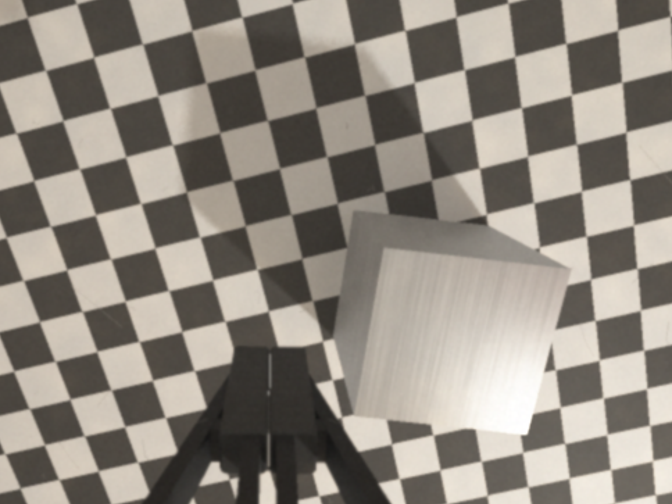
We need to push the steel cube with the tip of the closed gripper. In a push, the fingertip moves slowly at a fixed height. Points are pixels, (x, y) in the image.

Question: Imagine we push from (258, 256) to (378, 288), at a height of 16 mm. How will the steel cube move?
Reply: It slides along with almost no turn.
